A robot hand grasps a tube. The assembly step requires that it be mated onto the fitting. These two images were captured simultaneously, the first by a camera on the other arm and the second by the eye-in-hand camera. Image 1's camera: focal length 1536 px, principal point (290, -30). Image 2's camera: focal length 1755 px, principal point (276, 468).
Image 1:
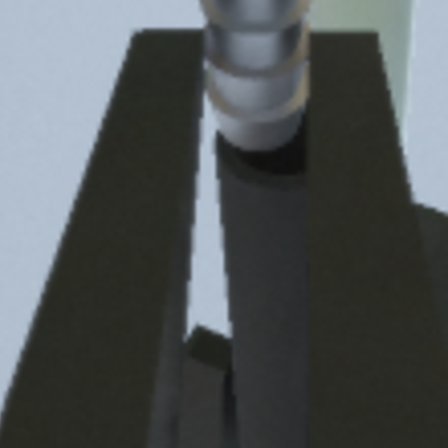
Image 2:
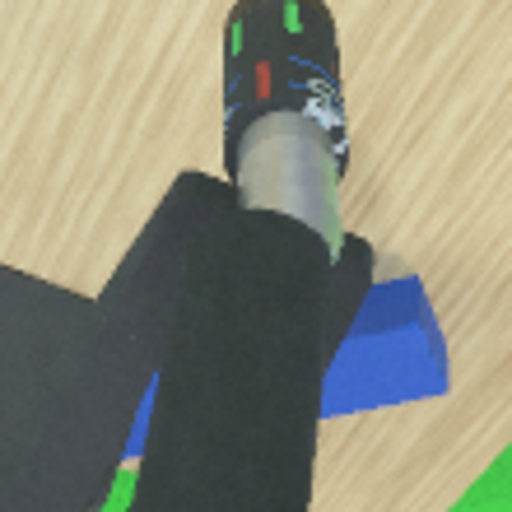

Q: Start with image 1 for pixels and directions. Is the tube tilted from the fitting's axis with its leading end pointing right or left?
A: Left
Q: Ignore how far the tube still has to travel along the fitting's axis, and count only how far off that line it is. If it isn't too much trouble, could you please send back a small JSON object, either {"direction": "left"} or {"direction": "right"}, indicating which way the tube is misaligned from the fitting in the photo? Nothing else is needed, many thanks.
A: {"direction": "right"}
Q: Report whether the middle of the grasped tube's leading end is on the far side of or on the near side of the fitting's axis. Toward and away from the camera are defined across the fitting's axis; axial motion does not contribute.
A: Near side
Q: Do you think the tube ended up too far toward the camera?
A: Yes
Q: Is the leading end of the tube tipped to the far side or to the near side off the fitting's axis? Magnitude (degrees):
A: Far side, 10°
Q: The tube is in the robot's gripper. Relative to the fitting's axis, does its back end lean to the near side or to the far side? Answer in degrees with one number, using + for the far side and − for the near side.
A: -10
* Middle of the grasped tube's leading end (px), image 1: (286, 137)
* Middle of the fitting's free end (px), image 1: (258, 118)
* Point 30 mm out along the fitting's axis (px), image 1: (262, 278)
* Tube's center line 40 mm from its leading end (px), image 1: (298, 388)
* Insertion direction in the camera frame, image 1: [0.00, -0.70, -0.72]
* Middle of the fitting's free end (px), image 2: (291, 262)
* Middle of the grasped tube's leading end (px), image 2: (259, 269)
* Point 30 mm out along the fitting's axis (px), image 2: (299, 423)
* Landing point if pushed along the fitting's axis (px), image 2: (259, 263)
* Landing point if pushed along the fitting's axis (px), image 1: (286, 129)
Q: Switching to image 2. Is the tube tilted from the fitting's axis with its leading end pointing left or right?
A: Right
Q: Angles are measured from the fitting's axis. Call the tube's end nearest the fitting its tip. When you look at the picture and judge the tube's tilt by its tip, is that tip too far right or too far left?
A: The tip is too far right.
